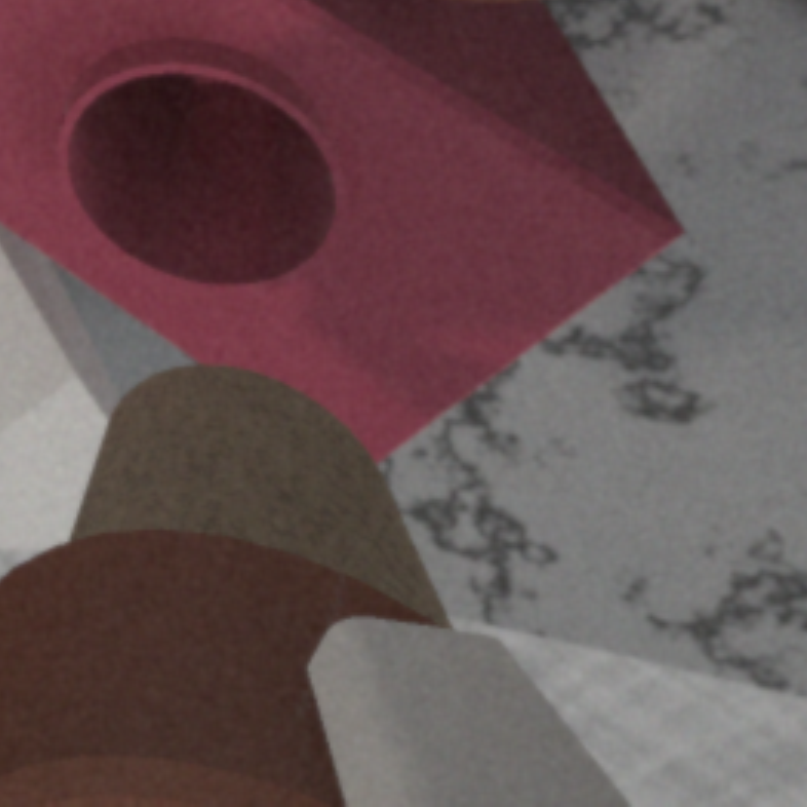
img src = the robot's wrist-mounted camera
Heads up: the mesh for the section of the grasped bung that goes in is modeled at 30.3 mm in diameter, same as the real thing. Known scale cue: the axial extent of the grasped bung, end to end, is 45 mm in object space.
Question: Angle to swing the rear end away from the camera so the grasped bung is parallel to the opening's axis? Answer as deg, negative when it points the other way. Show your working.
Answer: Leading end at (242, 495)
20 mm back along its center line: (259, 716)
If it were straight, that would be at (260, 761)
The difference has a component of 39.4 px toward the camera
At about 10.27 px/mm, that's 39.4 / 10.27 = 3.8 mm
Its rear end leans asin(3.8 / 20) = 11° that way, so its leading end points away from the camera
Answer: 11
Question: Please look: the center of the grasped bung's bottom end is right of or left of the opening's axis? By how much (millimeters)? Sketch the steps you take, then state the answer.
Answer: Leading end at (242, 495), opening at (195, 181)
Gap along the axis ≈ 41.5 mm
Pushed straight in, it lands at (221, 177)
Its miss has a component of 26.9 px right
Scale that way ≈ 8.82 px/mm
Offset = 26.9 / 8.82 = 3.0 mm
Answer: right, 3.0 mm
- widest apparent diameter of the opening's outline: 276 px
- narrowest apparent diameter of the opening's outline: 201 px
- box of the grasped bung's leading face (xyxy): [102, 364, 398, 627]
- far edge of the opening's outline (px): (200, 282)
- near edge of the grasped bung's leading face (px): (236, 367)
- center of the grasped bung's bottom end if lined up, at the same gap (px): (205, 495)
